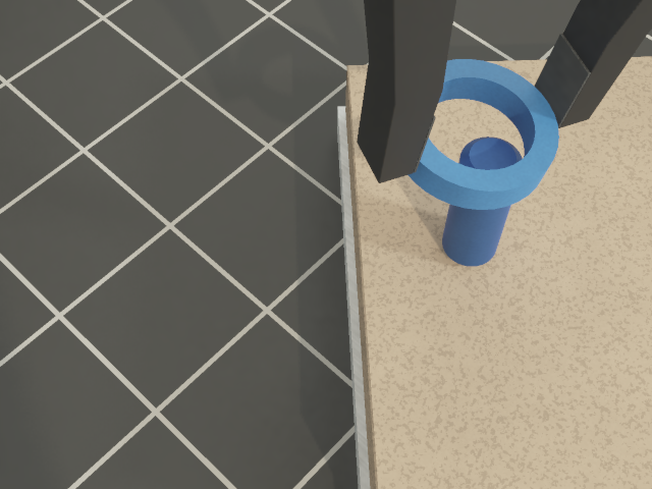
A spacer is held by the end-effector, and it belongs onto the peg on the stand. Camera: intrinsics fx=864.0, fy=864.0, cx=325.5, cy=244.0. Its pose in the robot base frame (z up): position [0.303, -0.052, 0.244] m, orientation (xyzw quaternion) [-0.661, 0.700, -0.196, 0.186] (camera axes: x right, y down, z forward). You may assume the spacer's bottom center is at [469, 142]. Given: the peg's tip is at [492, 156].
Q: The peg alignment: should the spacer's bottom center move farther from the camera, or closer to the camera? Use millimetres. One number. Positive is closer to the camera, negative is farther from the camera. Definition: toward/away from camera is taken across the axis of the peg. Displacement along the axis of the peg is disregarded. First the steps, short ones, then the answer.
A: Bottom at [469, 142], peg at [492, 156]
Gap along the axis ≈ 2.4 mm
Pushed straight on, it lands at [468, 149]
Its miss has a component of 2.0 px farther from the camera
Scale that way ≈ 3.31 px/mm
Offset = 2.0 / 3.31 = 0.6 mm
So: 0.6

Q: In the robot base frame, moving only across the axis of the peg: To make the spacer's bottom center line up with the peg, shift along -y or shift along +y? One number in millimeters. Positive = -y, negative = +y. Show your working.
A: Move right ≈ 6.0 mm, along [-0.33, -0.94, 0.00]
Move farther from the camera ≈ -0.6 mm, along [0.94, -0.33, 0.00]
y: 6.0 × -0.94 + -0.6 × -0.33 = -5.4 mm
So: 5.4

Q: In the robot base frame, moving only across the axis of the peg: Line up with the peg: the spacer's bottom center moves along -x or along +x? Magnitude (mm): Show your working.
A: Move right ≈ 6.0 mm, along [-0.33, -0.94, 0.00]
Move farther from the camera ≈ -0.6 mm, along [0.94, -0.33, 0.00]
x: 6.0 × -0.33 + -0.6 × 0.94 = -2.5 mm
So: -x, 2.5 mm

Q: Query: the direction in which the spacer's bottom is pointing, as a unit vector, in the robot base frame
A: [0.04, 0.11, -0.99]

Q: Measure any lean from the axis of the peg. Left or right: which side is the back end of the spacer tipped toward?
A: Right

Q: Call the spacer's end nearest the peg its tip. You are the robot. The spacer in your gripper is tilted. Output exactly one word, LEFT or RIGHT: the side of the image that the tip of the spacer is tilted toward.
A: LEFT

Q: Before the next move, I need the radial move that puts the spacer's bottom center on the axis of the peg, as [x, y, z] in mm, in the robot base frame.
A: [-2.6, -5.5, 0.0]

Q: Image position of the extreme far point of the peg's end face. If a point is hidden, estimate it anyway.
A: [497, 138]

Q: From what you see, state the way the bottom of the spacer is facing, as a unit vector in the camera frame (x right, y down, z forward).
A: [-0.12, 0.49, 0.86]

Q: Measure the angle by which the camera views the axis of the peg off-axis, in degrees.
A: 38°

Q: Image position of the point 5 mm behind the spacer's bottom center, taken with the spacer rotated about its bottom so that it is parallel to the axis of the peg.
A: [472, 129]

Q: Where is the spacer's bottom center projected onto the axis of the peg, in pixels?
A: [494, 150]
